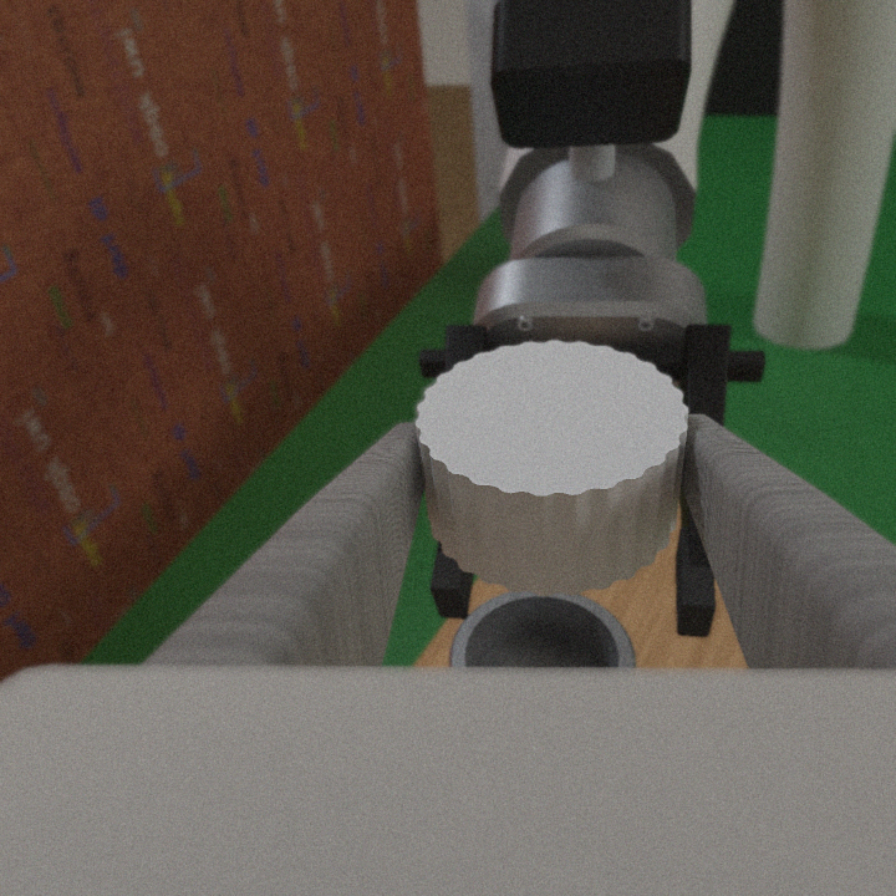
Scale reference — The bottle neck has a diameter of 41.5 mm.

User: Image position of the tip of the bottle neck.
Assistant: (541, 654)

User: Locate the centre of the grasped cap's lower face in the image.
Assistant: (550, 503)

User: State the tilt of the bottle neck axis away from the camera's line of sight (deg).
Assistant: 38.2°

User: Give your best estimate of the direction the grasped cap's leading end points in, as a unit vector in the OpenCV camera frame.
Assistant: [0.09, 0.79, 0.60]

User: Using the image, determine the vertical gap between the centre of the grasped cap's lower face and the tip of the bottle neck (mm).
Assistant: 42.0 mm

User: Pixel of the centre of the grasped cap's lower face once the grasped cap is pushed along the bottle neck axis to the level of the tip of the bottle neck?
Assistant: (552, 644)

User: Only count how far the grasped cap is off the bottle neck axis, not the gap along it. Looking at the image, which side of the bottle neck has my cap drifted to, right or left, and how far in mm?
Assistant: Right, 2.5 mm

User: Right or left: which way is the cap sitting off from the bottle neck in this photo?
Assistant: right

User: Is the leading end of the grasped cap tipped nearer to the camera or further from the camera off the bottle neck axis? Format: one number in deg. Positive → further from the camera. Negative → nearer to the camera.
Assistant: 0.1
